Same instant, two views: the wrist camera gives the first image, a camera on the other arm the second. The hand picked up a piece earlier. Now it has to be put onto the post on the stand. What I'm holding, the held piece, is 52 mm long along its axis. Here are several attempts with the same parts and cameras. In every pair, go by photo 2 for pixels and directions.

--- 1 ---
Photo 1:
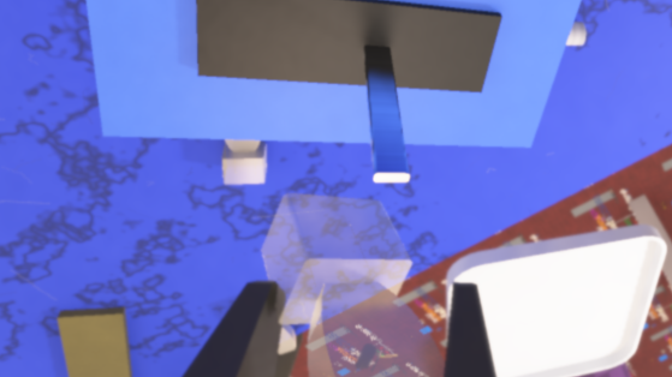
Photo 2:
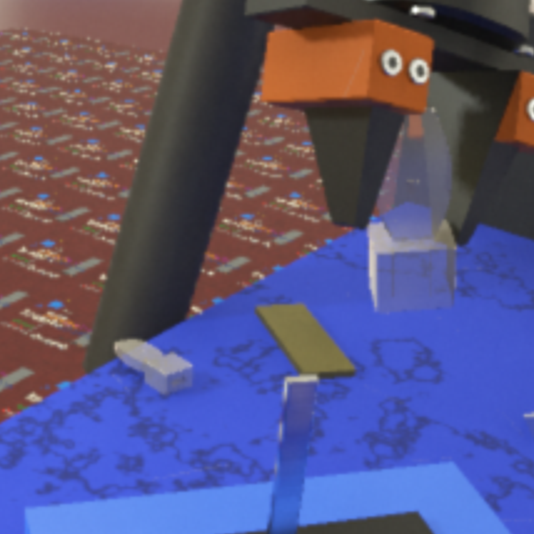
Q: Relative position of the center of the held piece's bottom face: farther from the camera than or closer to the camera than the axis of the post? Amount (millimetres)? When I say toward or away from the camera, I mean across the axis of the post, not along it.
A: 8.6 mm closer
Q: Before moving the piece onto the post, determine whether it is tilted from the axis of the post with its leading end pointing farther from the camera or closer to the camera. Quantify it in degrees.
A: 13° farther
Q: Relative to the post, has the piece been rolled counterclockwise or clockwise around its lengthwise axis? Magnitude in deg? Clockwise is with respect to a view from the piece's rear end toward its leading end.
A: 16° clockwise
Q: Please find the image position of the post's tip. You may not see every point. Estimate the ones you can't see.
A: (302, 378)
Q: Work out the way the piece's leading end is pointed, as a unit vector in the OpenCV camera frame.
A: [0.15, 0.70, 0.70]
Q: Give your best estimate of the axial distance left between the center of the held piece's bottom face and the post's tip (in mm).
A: 32.6

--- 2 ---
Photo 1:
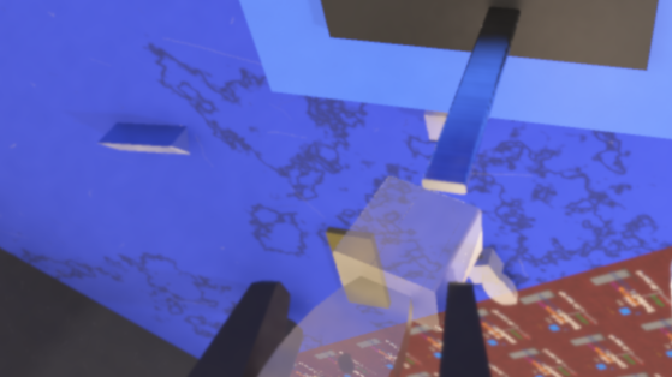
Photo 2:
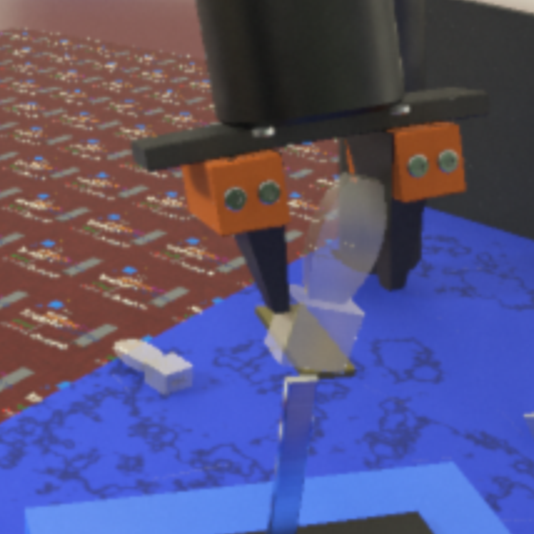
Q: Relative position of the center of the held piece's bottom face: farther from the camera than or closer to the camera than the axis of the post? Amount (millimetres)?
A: 0.2 mm closer
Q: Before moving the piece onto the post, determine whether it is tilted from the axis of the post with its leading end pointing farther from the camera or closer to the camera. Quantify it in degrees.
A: 5° closer
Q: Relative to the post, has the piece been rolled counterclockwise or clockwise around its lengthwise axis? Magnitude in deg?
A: 2° clockwise
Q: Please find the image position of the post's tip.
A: (302, 378)
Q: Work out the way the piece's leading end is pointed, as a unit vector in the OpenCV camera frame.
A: [-0.24, 0.83, 0.51]
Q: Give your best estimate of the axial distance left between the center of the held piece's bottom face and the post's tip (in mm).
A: 6.3
